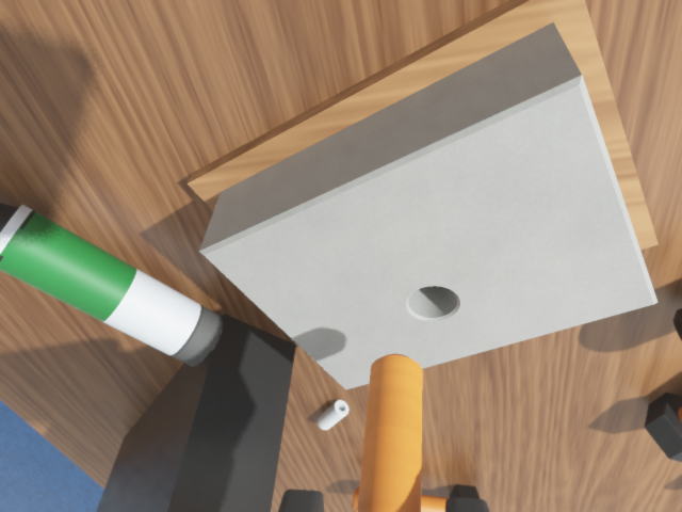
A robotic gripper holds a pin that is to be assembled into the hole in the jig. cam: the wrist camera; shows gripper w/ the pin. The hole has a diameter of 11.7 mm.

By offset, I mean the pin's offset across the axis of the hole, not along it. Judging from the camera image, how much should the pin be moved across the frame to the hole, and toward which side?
9 mm toward the right
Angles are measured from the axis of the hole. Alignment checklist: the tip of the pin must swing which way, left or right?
left
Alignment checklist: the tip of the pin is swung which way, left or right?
right
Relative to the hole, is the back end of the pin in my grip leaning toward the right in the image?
No
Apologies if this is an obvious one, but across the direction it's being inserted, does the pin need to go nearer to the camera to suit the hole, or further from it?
nearer
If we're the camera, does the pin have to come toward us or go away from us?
toward us
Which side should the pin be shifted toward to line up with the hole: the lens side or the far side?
the lens side
